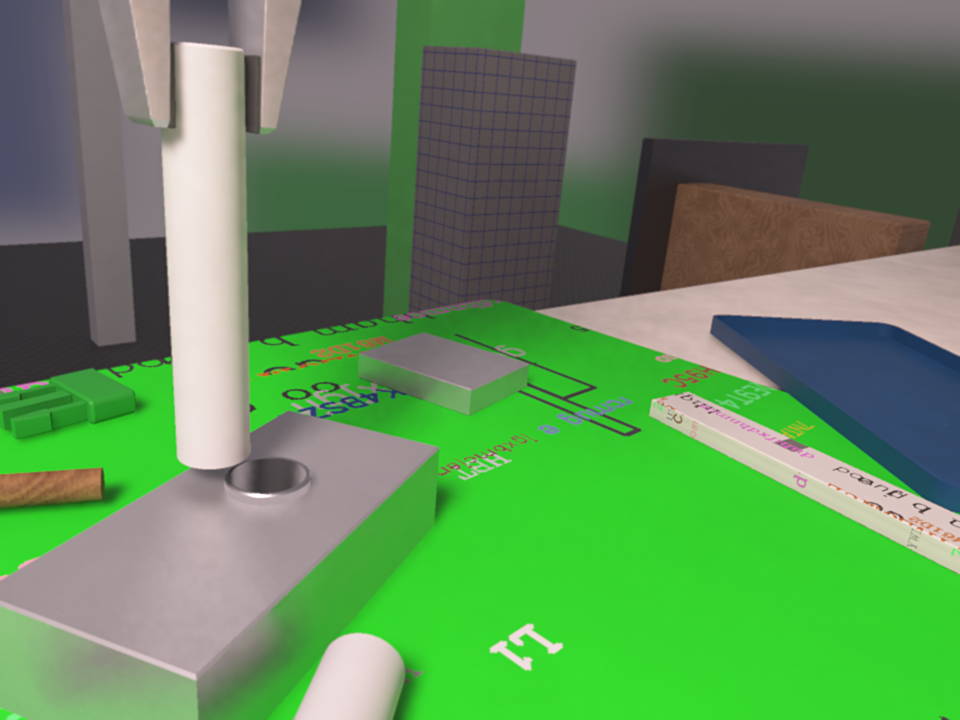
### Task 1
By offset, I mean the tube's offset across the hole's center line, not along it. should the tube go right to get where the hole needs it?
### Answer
yes
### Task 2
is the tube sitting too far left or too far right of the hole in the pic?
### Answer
too far left
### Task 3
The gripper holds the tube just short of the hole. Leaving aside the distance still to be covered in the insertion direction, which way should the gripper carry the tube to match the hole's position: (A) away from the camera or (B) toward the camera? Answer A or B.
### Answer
B
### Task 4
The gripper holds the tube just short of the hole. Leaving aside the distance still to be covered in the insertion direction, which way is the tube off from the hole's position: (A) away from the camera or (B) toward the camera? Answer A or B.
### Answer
A
